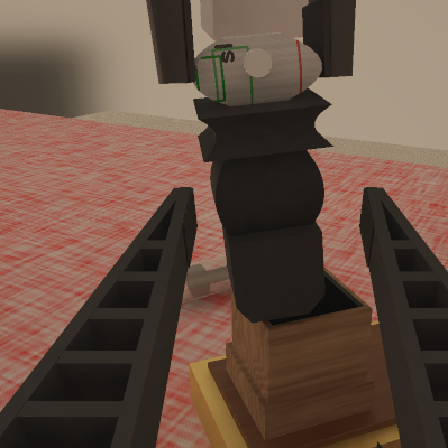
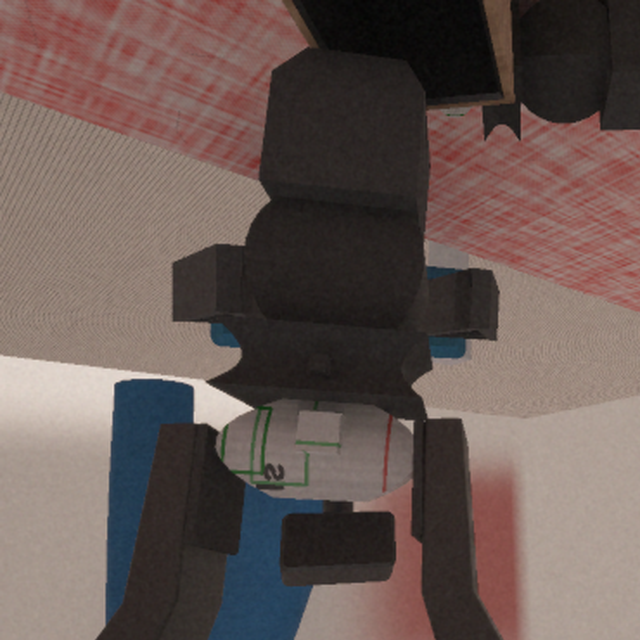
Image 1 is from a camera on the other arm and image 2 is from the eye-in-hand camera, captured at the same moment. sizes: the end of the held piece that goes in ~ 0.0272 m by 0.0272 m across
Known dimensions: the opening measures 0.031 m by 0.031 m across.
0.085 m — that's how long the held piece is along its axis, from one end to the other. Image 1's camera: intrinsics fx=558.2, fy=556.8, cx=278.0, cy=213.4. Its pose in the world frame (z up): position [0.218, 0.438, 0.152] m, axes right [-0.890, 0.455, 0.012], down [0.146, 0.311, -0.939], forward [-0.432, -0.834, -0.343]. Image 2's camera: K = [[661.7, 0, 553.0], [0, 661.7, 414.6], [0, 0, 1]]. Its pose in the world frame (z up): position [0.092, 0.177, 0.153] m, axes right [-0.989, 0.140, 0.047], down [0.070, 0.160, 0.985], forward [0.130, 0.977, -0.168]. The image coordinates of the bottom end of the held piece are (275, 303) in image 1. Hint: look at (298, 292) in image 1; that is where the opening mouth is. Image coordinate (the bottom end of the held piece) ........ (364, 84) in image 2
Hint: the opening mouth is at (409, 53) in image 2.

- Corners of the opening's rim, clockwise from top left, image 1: (241, 281), (318, 267), (360, 305), (274, 323)
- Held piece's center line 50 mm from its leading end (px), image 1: (262, 158)
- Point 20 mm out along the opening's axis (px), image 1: (299, 239)
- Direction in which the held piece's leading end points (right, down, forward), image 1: [0.07, 0.92, 0.38]
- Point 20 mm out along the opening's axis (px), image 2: (410, 146)
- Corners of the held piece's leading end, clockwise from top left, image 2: (307, 46), (406, 60), (412, 116), (326, 105)
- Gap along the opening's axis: 1.2 mm
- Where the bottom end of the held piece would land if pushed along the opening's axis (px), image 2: (364, 78)
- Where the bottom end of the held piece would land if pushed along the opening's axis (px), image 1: (275, 306)
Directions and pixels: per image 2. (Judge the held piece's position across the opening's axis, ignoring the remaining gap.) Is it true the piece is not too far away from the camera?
No
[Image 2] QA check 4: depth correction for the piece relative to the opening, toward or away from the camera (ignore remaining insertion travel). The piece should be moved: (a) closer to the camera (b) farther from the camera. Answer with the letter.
a
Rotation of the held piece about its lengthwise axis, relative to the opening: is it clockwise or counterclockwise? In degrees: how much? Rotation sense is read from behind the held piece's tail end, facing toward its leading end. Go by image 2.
Clockwise, 12°
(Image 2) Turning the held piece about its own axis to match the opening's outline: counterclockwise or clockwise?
Counterclockwise
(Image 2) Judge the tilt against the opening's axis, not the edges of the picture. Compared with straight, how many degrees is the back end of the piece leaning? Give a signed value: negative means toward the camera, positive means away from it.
+2°
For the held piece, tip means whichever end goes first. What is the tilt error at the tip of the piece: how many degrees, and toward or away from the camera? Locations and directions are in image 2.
2° toward the camera
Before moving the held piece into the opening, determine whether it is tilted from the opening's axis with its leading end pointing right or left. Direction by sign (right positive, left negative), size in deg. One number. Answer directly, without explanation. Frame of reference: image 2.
5
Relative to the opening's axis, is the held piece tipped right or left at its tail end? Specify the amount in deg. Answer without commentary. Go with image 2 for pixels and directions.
Left, 5°
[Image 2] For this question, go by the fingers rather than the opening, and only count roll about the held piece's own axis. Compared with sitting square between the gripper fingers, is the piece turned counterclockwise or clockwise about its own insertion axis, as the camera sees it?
Clockwise
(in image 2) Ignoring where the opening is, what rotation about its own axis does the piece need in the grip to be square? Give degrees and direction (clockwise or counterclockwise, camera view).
5° counterclockwise
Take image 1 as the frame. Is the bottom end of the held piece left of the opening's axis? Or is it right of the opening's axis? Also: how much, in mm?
Left, 7.7 mm
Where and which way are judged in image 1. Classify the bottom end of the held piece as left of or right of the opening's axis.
Left
